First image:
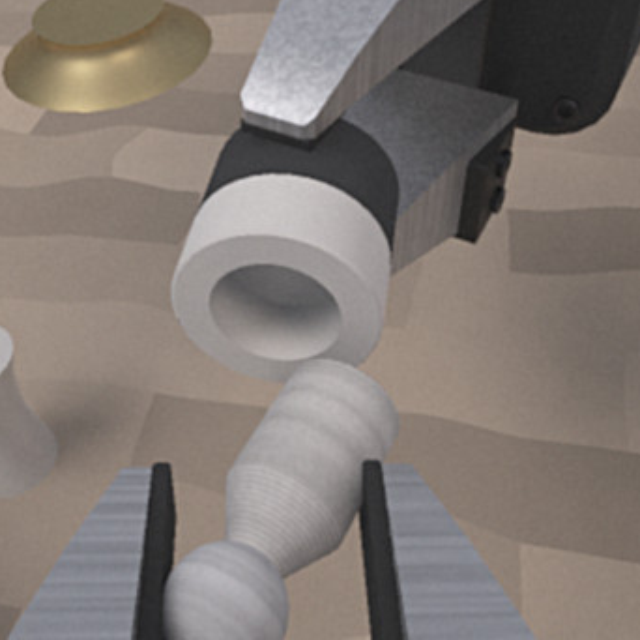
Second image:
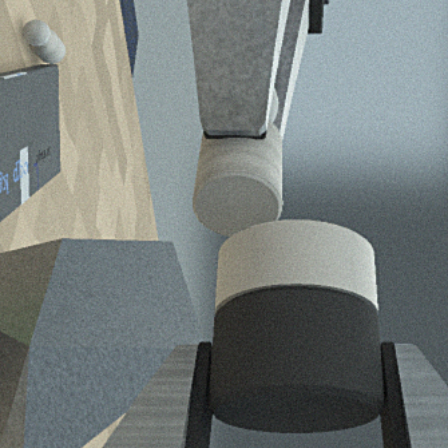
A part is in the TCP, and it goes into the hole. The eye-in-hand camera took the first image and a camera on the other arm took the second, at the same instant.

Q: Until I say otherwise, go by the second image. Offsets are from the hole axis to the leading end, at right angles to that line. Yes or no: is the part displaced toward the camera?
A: Yes
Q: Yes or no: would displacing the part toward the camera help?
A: No
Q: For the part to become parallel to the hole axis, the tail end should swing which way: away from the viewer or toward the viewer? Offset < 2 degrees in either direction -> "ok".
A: Toward
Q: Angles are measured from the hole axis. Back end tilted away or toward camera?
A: away
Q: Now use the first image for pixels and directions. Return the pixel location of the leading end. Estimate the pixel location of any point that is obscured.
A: [346, 400]
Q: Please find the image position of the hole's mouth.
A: [274, 313]
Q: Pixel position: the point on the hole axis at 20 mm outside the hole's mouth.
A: [237, 462]
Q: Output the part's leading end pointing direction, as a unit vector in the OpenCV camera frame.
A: [0.48, -0.56, 0.67]
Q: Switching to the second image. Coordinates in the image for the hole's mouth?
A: [296, 255]
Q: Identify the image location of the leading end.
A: [237, 207]
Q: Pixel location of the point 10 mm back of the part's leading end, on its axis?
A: [240, 165]
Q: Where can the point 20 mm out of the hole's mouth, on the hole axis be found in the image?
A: [296, 149]
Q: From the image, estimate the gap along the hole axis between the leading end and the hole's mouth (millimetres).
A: 4
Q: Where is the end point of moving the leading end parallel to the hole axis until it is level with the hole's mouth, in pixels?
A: [236, 229]
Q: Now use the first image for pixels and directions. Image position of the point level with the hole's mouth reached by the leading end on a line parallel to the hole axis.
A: [349, 376]
